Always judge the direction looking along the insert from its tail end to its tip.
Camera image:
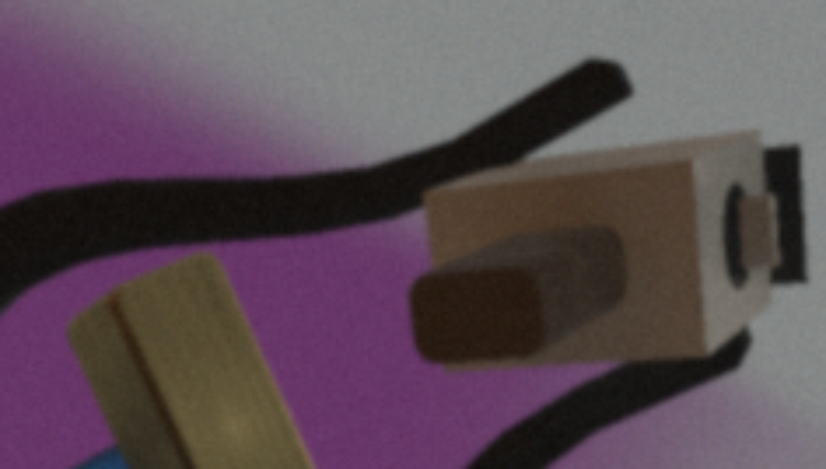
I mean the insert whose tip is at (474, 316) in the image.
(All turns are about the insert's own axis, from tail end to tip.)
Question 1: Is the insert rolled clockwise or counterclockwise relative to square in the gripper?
counterclockwise
